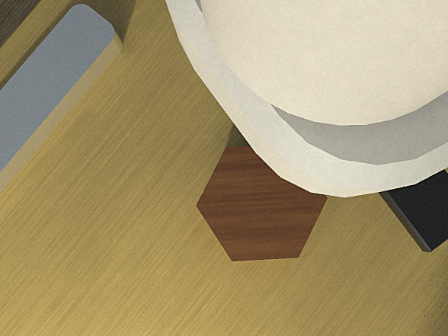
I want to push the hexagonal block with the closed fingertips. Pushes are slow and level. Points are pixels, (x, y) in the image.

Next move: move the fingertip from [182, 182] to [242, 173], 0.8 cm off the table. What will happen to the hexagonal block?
It slides, and turns clockwise by about 30° (seen from above).
